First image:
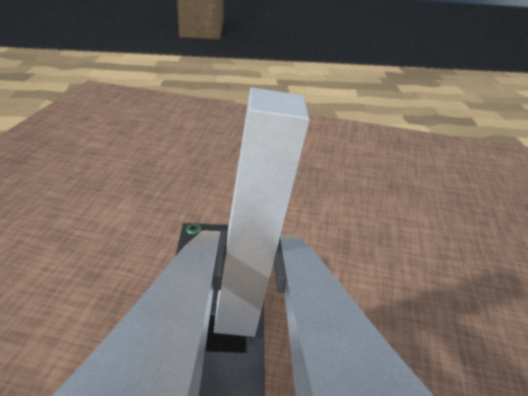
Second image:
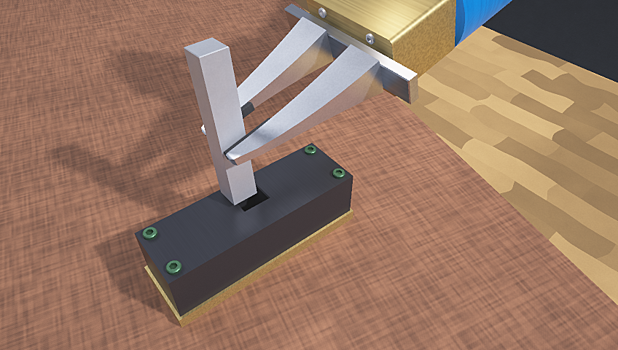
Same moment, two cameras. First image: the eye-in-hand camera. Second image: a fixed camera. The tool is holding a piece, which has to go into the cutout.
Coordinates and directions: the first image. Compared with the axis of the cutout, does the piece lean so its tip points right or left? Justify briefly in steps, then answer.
Tip at (235, 318)
50 mm back along its center line: (259, 198)
If it were straight, that would be at (240, 198)
The difference has a component of 19.2 px right
At about 3.76 px/mm, that's 19.2 / 3.76 = 5.1 mm
Its upper end leans asin(5.1 / 50) = 6° that way, so its tip points left
=> Left
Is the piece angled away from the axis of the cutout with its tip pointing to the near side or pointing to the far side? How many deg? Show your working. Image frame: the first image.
Tip at (235, 318)
50 mm back along its center line: (259, 198)
If it were straight, that would be at (240, 198)
The difference has a component of 1.2 px to the far side
At about 2.24 px/mm, that's 1.2 / 2.24 = 0.5 mm
Its upper end leans asin(0.5 / 50) = 1° that way, so its tip points to the near side
=> Near side, 1 degree
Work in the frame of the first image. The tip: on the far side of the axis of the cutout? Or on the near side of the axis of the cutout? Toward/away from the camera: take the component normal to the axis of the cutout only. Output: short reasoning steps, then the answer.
The first image: tip at (235, 318), cutout at (225, 331)
The second image: tip at (239, 192), cutout at (248, 195)
Let g be the gap along the axis, d the offset away from the first image's camera, and s the offset to the right in the first image
s ≈ 3.0 mm
In the first image it looks 4.2 mm out along the axis: 0.59 g + 0.81 d - 0.01 s = 4.2
In the second image it looks 2.1 mm out along the axis: 0.7 g - 0.35 d + 0.63 s = 2.1
Solving: g = 2.1 mm, d = 3.7 mm
=> Far side
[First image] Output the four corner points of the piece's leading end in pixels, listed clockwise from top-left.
(217, 301), (254, 305), (254, 337), (213, 333)
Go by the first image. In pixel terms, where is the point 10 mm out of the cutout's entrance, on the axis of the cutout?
(226, 312)
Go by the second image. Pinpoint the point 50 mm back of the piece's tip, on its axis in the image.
(219, 107)
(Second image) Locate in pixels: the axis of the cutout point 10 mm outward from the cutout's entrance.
(247, 181)
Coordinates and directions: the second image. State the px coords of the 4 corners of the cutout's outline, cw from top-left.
(229, 194), (252, 181), (268, 197), (244, 210)
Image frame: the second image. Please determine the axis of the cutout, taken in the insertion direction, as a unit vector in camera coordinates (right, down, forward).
[-0.01, 0.72, 0.69]
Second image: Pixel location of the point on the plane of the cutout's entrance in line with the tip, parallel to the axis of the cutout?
(239, 195)
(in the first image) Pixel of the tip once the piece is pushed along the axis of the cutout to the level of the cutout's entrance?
(235, 322)
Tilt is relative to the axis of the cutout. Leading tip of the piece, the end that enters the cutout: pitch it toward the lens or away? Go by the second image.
Away
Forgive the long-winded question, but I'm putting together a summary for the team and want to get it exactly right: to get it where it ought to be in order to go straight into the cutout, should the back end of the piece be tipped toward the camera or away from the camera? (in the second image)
Toward
